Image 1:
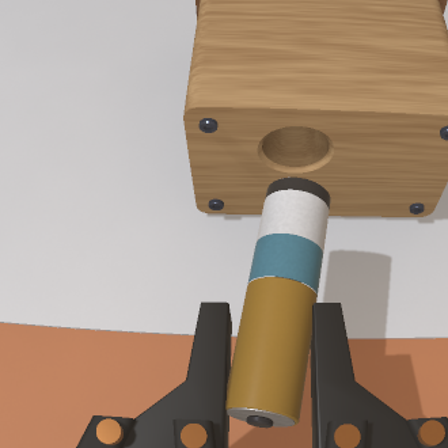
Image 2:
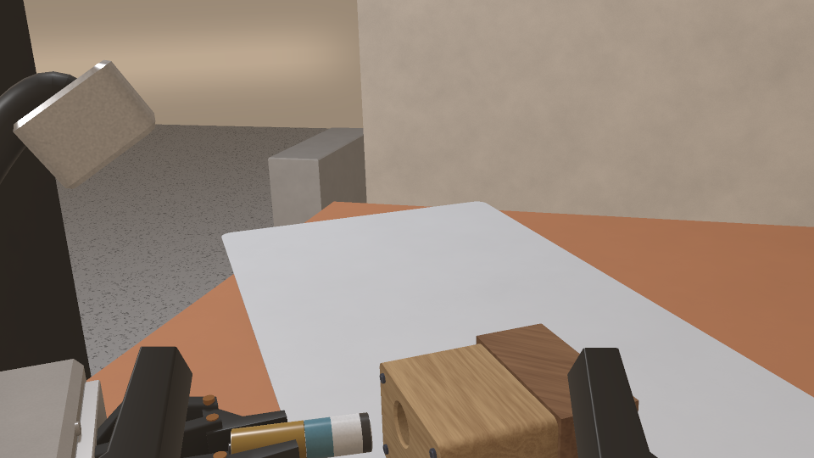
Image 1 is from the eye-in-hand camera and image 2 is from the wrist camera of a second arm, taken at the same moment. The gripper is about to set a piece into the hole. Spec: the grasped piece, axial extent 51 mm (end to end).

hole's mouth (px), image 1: (295, 150)
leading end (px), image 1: (298, 195)
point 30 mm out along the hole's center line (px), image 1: (298, 266)
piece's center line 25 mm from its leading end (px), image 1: (281, 297)
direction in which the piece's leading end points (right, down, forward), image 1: [0.15, -0.83, 0.53]
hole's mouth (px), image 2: (401, 424)
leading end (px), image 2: (370, 431)
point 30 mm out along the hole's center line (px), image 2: (323, 441)
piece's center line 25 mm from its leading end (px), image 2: (302, 440)
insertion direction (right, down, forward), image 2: [0.94, -0.13, 0.31]
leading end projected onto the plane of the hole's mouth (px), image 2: (401, 424)
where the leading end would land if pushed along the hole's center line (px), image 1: (297, 150)
